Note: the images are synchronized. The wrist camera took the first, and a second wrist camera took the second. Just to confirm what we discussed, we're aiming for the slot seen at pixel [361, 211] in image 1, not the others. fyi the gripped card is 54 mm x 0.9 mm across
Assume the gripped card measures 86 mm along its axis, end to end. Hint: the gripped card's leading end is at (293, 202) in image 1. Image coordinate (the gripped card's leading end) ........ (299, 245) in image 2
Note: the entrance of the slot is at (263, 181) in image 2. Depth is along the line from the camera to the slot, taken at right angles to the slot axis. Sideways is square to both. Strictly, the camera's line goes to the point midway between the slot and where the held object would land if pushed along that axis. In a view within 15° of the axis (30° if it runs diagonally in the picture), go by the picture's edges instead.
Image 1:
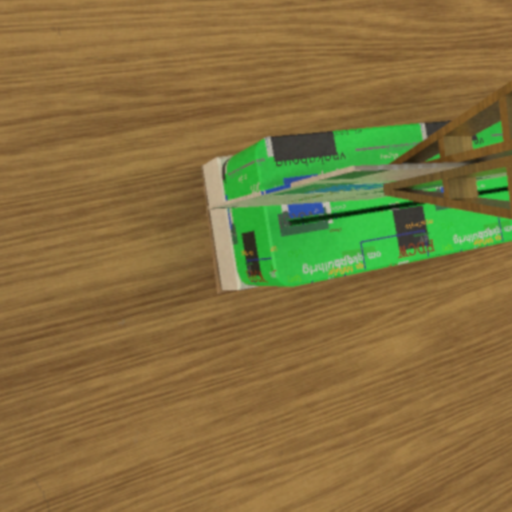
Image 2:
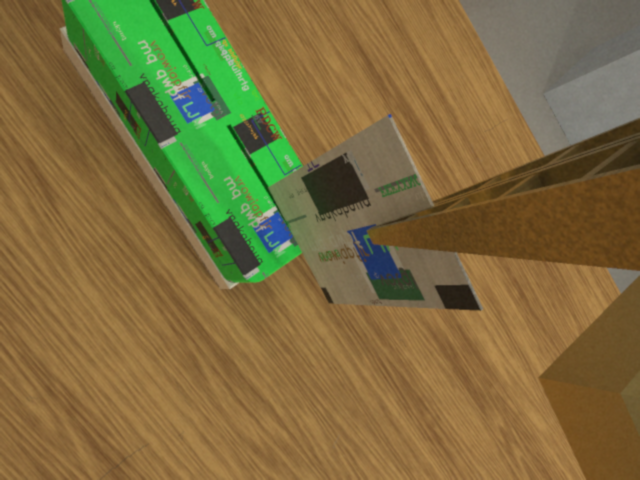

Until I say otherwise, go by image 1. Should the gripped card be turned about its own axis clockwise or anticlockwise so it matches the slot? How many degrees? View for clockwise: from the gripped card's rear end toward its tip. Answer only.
anticlockwise, 4 degrees
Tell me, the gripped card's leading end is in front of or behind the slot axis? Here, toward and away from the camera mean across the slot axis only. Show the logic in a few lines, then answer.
Image 1: tip at (293, 202), slot at (361, 211)
Image 2: tip at (299, 245), slot at (263, 181)
Let g be the gap along the axis, d the offset away from image 1's camera, and s the offset downward in image 1
s ≈ -7.9 mm
In image 1 it looks -19.8 mm out along the axis: 0.51 g + 0.86 d + 0.03 s = -19.8
In image 2 it looks 29.9 mm across the axis (down is positive): -1.0 d - 0.02 s = 29.9
Solving: g = 11.8 mm, d = -29.7 mm
Answer: in front
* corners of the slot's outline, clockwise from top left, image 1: (290, 219), (424, 199), (425, 204), (291, 225)
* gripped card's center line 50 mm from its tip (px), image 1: (378, 185)
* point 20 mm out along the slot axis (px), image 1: (392, 205)
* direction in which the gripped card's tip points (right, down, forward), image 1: [-0.43, 0.10, 0.90]
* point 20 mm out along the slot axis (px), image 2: (278, 171)
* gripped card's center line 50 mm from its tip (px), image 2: (362, 231)
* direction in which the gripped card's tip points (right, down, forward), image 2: [-0.43, 0.10, 0.90]
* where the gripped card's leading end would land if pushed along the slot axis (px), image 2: (289, 247)
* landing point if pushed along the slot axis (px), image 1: (278, 206)
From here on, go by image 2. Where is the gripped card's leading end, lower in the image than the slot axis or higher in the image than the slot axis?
lower
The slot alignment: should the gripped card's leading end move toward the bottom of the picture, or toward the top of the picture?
up
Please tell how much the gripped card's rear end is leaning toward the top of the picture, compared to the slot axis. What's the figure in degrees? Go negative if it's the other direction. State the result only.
0
